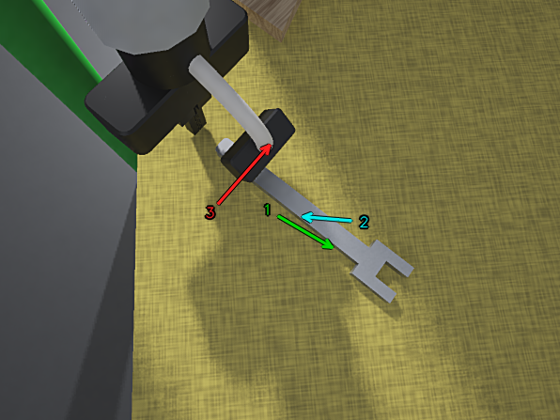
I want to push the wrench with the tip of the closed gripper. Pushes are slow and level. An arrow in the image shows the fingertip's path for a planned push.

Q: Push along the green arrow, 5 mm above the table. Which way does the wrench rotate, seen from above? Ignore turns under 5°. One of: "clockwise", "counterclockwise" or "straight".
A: straight
